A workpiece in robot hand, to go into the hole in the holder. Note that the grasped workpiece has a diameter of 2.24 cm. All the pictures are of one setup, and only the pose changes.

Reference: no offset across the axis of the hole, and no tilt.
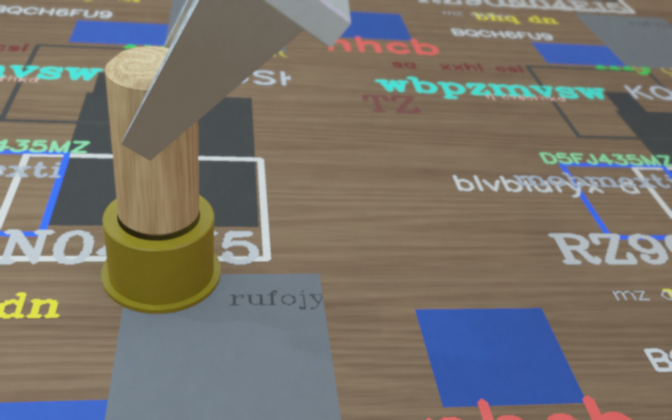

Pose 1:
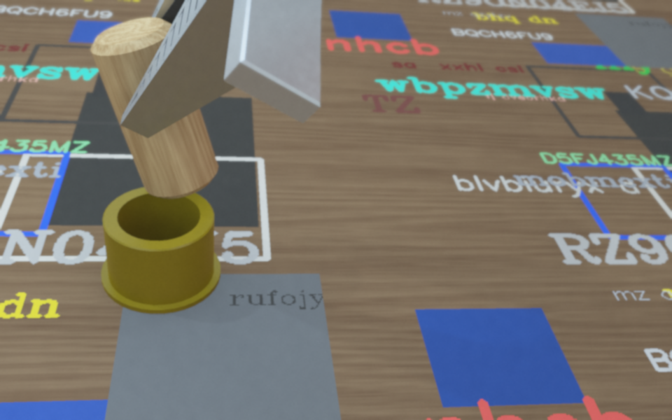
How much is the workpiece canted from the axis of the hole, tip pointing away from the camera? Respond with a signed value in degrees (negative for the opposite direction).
-6

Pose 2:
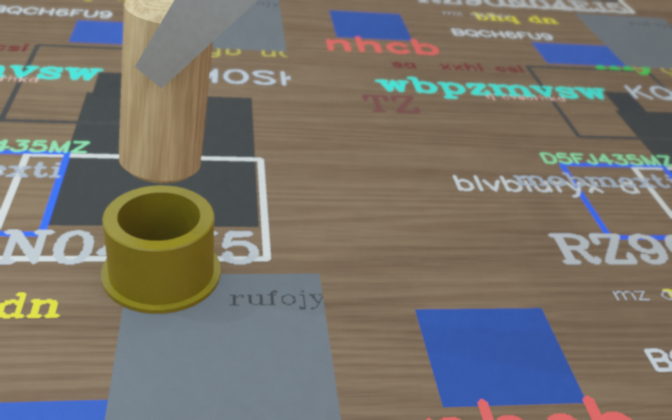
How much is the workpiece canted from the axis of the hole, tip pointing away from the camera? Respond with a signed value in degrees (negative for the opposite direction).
-3

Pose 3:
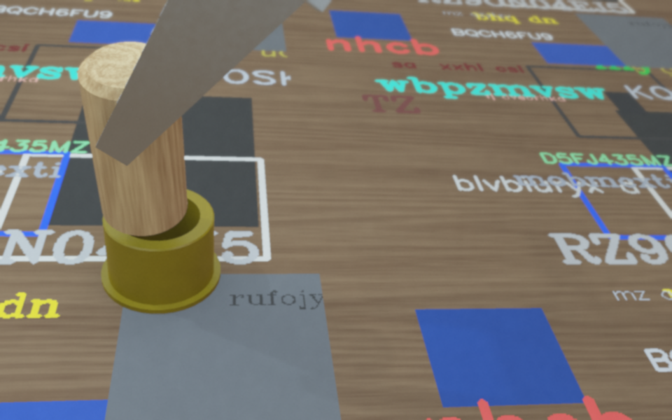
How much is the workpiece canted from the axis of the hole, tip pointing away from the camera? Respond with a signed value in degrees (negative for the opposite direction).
+9

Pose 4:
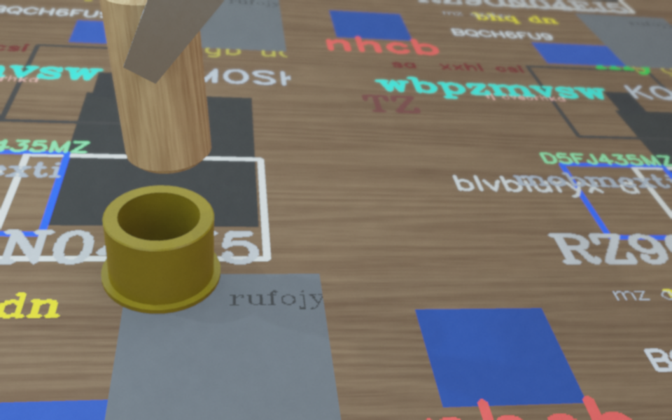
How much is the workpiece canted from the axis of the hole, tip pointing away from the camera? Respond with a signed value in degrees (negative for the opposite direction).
-2

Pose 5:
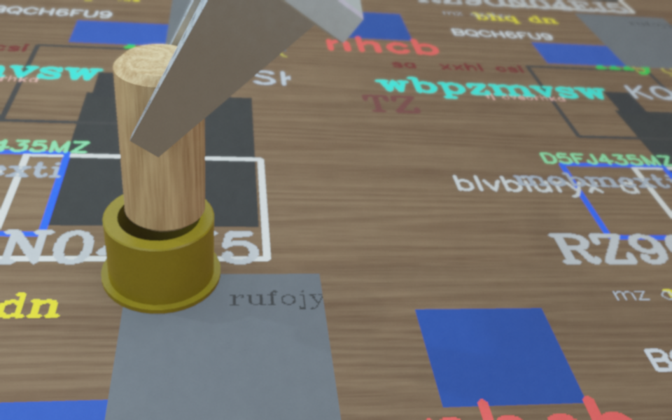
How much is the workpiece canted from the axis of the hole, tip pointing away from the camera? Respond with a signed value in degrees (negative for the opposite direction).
0

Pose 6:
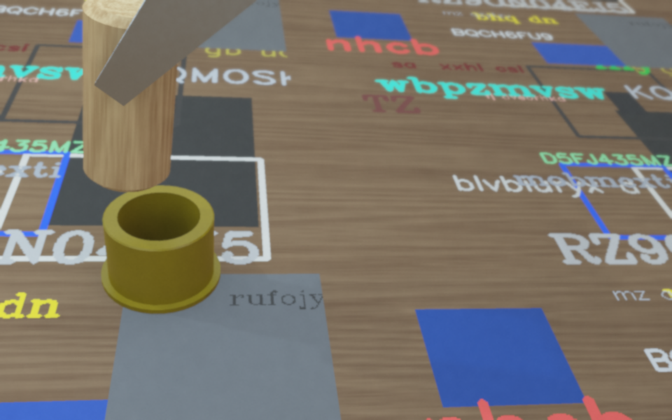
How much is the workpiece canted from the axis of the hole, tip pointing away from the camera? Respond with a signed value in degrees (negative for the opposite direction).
-1
